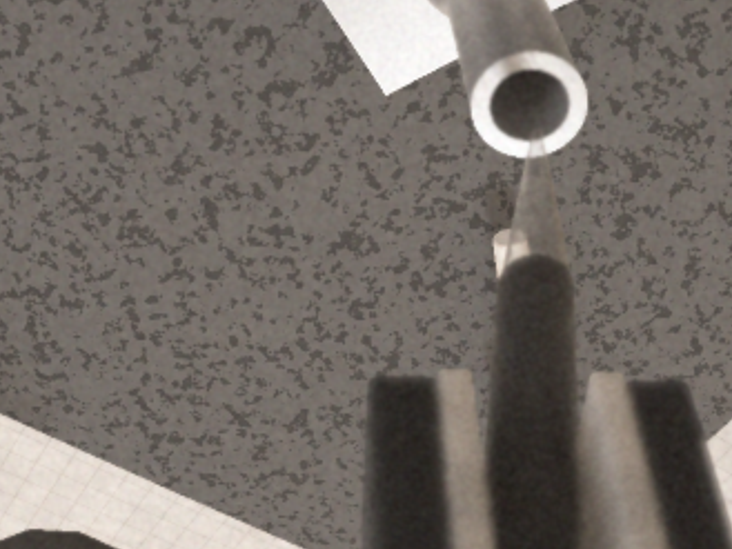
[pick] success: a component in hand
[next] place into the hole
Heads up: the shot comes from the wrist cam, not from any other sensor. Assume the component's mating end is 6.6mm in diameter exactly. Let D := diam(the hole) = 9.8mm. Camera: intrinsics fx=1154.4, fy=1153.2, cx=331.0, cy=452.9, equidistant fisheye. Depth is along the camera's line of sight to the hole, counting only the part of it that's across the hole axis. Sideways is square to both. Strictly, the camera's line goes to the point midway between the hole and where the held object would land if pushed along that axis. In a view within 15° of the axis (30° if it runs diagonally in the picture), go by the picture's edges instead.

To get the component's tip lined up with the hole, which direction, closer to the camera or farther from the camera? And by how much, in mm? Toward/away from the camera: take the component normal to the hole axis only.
Closer, 3.3 mm
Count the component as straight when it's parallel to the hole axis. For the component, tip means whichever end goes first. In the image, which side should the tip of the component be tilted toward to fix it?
Left
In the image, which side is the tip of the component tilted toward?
Right
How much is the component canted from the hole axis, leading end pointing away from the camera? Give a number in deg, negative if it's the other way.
6
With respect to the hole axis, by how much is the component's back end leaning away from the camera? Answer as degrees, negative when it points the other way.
-6
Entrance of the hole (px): [529, 105]
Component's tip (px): [536, 134]
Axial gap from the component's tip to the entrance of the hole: 1.2 mm
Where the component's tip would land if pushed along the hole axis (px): [535, 129]
